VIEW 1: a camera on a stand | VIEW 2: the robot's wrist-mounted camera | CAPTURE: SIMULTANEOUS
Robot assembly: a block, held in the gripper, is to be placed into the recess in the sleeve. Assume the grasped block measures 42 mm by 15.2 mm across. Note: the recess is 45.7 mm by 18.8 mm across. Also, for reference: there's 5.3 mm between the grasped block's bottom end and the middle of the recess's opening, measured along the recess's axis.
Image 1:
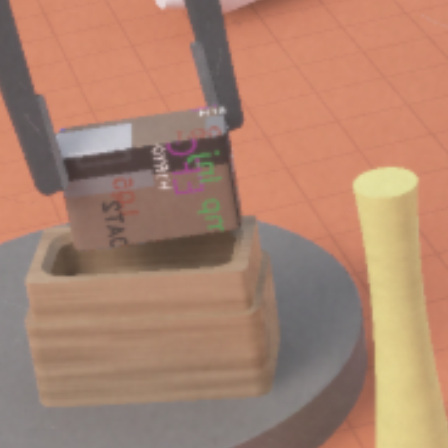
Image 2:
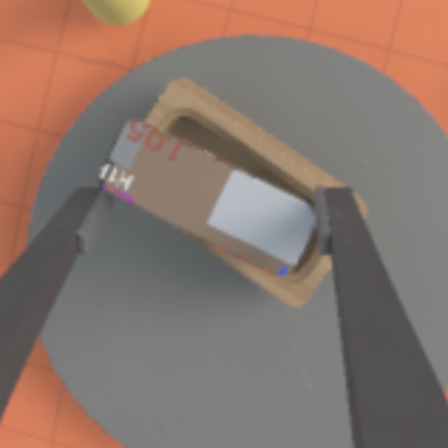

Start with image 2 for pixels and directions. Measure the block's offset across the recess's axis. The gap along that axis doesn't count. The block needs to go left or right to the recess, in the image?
Right

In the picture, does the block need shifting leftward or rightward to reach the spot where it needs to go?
It needs shifting rightward.

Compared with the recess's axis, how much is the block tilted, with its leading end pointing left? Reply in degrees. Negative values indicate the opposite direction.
2

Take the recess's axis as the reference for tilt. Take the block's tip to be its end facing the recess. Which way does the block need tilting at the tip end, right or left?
Right

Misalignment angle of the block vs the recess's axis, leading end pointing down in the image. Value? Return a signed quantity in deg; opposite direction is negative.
2

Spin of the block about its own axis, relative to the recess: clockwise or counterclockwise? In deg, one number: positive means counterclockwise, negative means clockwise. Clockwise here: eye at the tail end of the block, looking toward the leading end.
8

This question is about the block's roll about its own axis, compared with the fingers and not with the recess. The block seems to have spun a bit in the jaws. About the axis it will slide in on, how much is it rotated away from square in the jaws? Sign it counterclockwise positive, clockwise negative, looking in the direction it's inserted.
-26°

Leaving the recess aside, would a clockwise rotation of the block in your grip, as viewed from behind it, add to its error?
Yes

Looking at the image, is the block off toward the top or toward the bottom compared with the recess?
It's off toward the top of the image.

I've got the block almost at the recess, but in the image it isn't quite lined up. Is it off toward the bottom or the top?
top
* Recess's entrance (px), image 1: (142, 248)
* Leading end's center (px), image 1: (158, 226)
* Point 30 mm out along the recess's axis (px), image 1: (124, 142)
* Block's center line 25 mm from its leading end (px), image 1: (142, 139)
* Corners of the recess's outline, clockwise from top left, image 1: (59, 235), (236, 224), (229, 262), (46, 273)
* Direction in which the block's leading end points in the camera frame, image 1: [0.13, 0.87, 0.47]
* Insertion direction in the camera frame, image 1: [0.12, 0.89, 0.43]
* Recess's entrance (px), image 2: (235, 196)
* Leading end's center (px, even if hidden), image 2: (214, 192)
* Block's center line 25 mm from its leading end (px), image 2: (207, 198)
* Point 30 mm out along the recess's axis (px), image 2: (227, 209)
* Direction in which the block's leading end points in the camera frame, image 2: [-0.03, -0.05, 1.00]
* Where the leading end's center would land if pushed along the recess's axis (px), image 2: (216, 190)
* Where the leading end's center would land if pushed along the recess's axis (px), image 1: (161, 244)
